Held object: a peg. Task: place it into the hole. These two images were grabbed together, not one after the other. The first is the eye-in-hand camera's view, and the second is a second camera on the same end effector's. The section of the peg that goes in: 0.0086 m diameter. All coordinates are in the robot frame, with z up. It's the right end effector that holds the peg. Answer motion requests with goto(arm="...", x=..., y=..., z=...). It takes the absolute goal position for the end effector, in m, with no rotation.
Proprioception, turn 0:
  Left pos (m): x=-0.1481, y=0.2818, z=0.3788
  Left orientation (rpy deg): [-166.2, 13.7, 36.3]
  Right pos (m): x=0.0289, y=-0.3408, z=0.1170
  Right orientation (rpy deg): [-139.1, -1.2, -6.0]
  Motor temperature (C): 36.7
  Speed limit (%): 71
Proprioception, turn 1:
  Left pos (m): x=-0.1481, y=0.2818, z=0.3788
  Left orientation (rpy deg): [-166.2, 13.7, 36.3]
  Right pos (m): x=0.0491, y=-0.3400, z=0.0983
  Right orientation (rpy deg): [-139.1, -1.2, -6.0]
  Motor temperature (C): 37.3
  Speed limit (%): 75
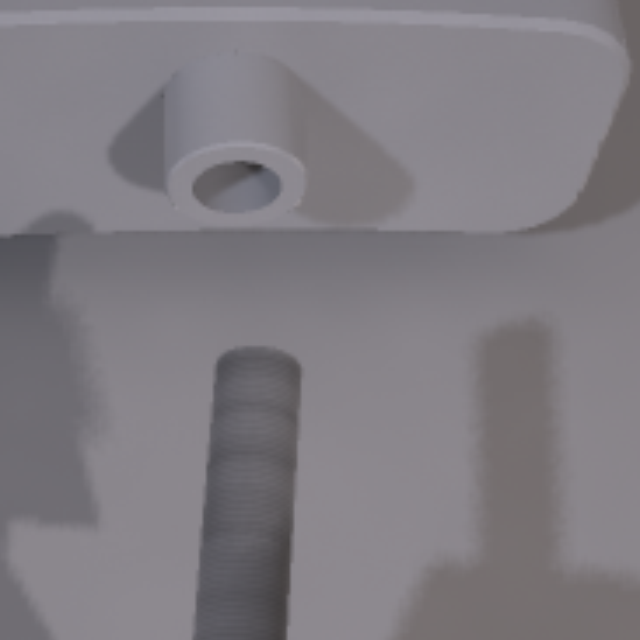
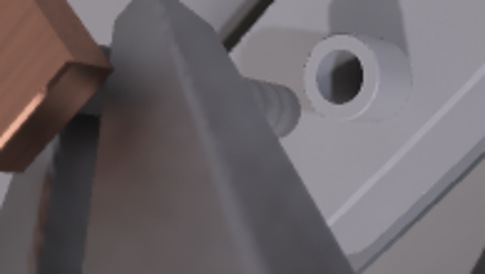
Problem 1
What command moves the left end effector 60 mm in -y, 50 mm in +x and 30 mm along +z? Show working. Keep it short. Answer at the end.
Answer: Now at x=-0.1481, y=0.2818, z=0.3788
Move by x=0.0500, y=-0.0600, z=0.0300
x: -0.1481 + 0.0500 = -0.0981
y: 0.2818 - 0.0600 = 0.2218
z: 0.3788 + 0.0300 = 0.4088
Answer: goto(arm="left", x=-0.0981, y=0.2218, z=0.4088)
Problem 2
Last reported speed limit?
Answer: 75%
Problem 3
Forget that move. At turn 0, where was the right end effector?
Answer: x=0.0289, y=-0.3408, z=0.1170
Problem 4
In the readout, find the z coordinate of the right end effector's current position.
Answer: 0.0983
